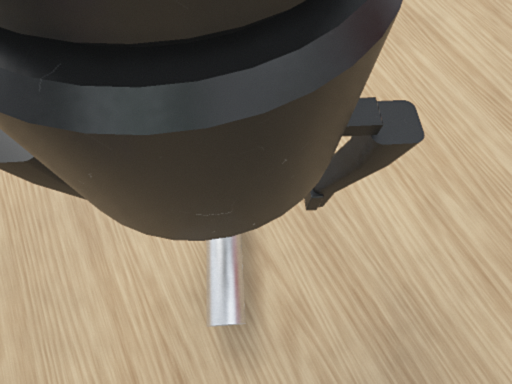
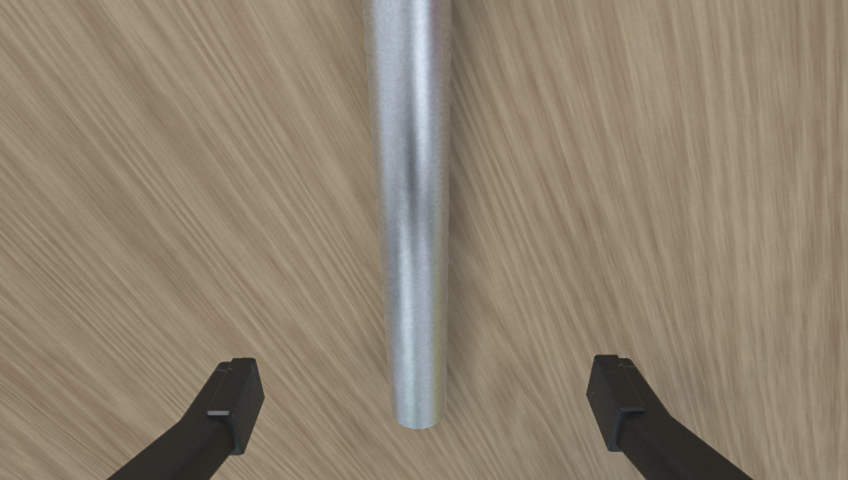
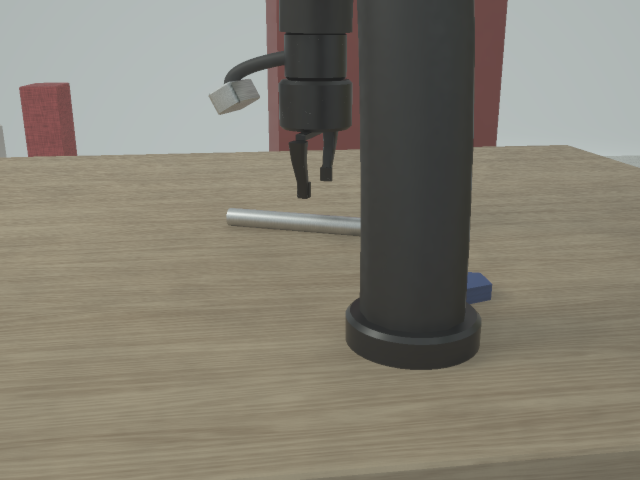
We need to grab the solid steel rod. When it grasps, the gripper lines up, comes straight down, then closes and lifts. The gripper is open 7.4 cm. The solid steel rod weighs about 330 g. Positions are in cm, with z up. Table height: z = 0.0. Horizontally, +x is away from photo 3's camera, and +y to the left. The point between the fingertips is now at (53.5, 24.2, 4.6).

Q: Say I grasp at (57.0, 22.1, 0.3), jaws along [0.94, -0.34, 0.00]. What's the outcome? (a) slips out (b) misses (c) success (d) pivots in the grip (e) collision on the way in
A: e
